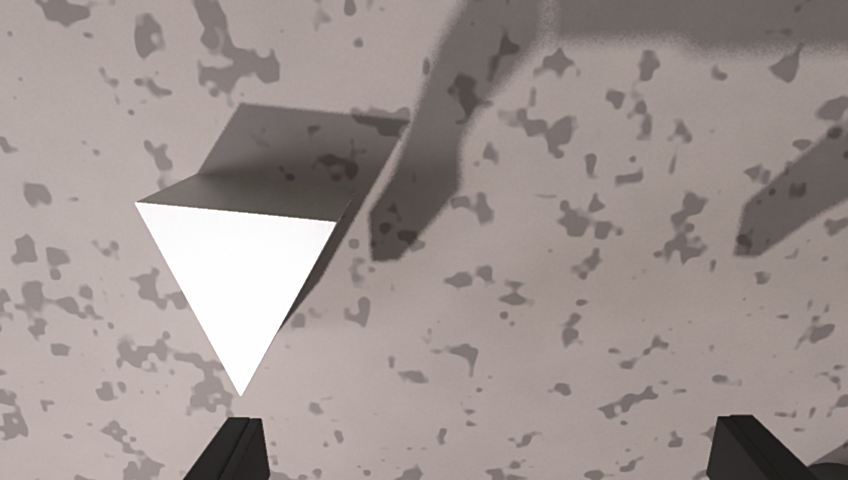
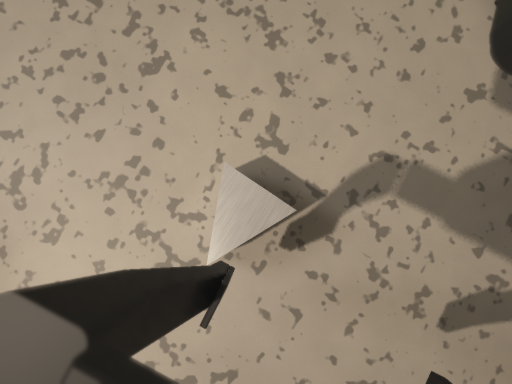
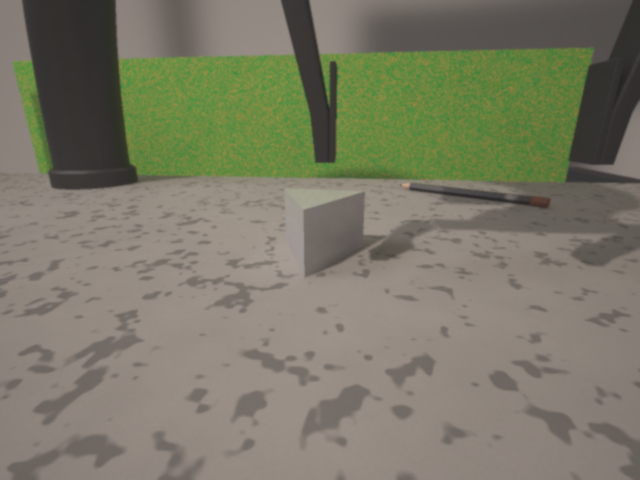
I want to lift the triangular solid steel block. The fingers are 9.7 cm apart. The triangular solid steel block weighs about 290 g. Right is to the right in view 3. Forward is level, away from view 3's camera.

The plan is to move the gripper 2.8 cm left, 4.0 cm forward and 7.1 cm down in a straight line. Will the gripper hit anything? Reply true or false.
true
